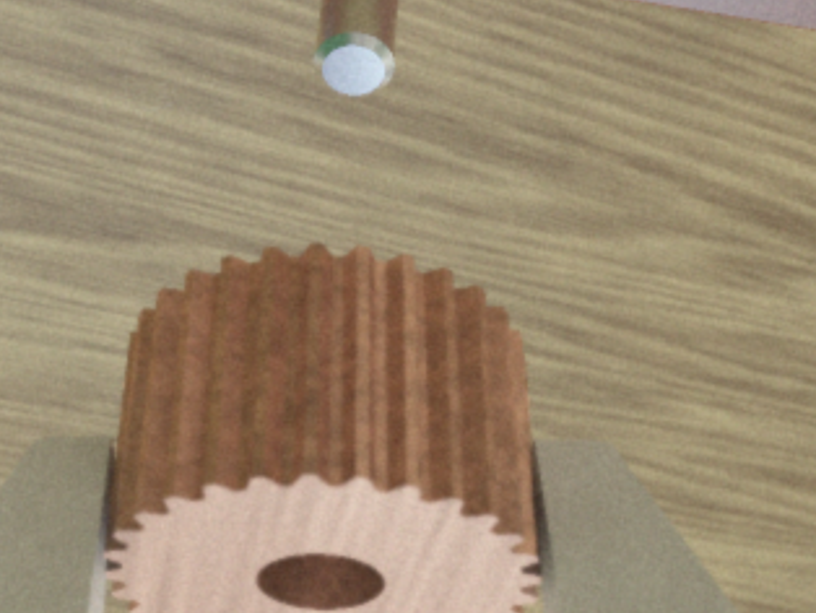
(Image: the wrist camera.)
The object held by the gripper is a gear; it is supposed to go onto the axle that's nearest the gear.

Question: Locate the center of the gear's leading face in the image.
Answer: (325, 363)
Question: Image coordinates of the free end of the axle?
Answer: (353, 70)
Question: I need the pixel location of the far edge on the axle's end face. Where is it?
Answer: (351, 94)
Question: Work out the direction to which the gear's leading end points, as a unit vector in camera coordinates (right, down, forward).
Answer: [0.05, -0.77, 0.63]
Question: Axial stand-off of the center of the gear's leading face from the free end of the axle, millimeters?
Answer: 35.3 mm
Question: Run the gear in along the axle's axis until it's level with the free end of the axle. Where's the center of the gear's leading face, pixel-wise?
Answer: (352, 69)
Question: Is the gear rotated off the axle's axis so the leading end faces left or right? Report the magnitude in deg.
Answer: Left, 3°
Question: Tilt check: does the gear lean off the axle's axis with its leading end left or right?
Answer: Left
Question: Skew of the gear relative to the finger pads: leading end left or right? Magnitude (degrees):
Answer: Right, 2°
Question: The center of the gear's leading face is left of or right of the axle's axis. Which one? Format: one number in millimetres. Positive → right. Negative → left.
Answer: -0.1
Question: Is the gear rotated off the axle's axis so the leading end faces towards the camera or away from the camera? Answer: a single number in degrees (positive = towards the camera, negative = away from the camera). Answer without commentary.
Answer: 7
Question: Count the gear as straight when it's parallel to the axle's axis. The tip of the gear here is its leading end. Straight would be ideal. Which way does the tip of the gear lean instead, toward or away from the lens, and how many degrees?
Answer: Toward the lens, 7°
